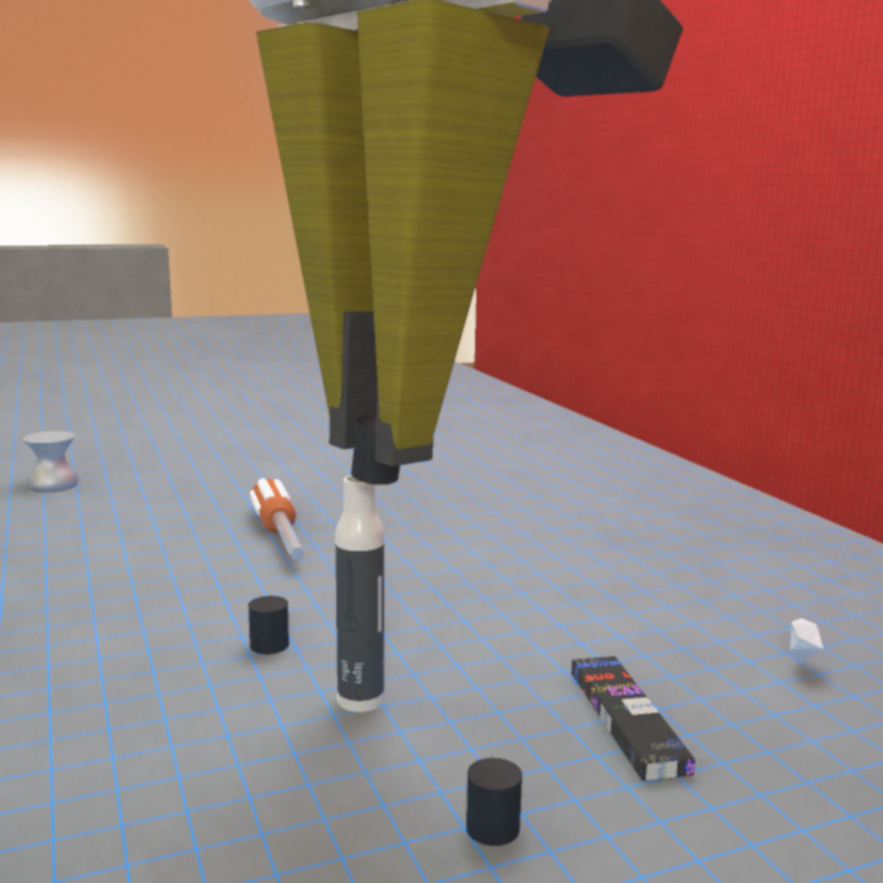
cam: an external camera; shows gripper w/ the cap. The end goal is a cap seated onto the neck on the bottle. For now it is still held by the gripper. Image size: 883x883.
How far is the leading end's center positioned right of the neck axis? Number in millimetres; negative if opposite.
4.8
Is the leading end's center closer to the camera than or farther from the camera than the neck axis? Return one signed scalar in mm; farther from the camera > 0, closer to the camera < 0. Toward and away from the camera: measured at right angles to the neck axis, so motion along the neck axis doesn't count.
-12.1
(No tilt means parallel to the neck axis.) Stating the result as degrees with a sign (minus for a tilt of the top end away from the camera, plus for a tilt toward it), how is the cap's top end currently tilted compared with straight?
+5°
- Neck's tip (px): [359, 478]
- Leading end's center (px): [374, 476]
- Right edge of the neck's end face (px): [375, 478]
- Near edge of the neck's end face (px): [359, 483]
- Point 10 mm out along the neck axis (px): [359, 448]
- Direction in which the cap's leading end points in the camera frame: [-0.14, 0.94, 0.32]
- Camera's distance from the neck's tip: 31.6 cm
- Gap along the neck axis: 4.4 mm
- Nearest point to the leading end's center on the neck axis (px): [359, 465]
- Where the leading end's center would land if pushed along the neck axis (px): [374, 489]
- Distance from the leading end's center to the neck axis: 13.1 mm
